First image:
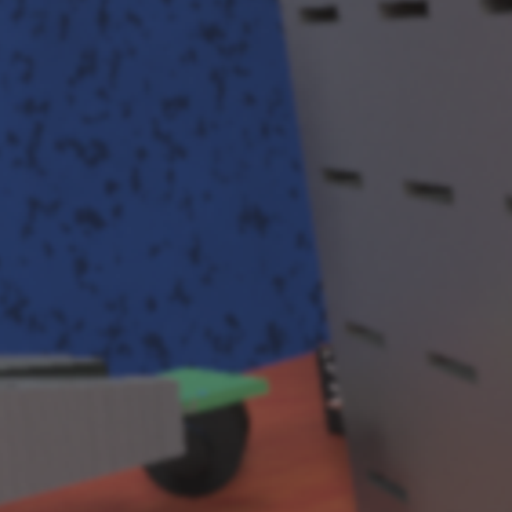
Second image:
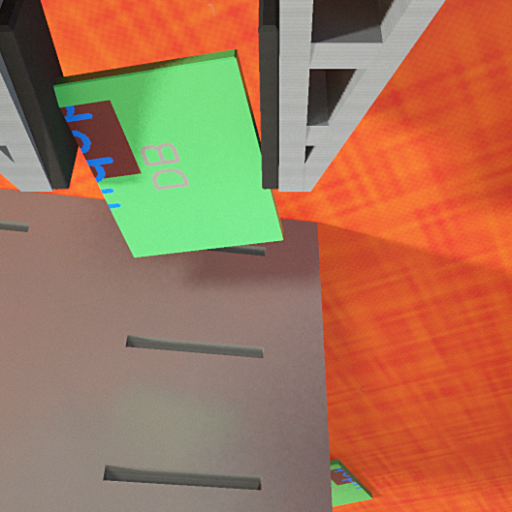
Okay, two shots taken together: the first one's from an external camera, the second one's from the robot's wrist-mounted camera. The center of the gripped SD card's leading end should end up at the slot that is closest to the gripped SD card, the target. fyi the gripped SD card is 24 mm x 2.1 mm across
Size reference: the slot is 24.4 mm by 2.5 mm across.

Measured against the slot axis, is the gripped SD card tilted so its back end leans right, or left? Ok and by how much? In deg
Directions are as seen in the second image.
left, 19 degrees
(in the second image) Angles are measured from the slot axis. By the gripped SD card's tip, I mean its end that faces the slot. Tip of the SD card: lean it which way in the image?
Left
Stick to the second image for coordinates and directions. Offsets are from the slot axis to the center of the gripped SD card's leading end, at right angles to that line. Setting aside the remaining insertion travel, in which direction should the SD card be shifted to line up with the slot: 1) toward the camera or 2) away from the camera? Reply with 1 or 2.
1
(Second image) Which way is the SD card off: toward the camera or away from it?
Away from the camera, 3.5 mm.
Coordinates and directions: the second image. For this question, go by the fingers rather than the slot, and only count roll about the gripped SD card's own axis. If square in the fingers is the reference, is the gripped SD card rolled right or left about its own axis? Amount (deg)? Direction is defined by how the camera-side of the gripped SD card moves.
left, 1 degree
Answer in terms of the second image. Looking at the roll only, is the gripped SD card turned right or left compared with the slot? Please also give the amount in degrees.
left, 1 degree
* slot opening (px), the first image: [364, 334]
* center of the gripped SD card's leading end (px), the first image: [227, 379]
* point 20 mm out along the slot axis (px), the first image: [244, 355]
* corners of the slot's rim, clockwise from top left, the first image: [344, 319], [384, 334], [386, 350], [346, 335]
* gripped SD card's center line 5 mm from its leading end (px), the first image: [200, 386]
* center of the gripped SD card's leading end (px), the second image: [208, 244]
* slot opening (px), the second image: [195, 346]
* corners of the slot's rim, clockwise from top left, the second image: [127, 335], [263, 346], [263, 358], [125, 346]
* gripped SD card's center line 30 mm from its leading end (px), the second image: [146, 81]
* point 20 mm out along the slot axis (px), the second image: [203, 274]
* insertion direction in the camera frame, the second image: [-0.15, 0.64, 0.75]
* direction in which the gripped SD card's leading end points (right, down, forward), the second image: [0.19, 0.65, 0.74]
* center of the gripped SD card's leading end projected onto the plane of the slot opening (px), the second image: [198, 331]
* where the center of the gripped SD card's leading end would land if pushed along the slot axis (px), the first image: [367, 356]
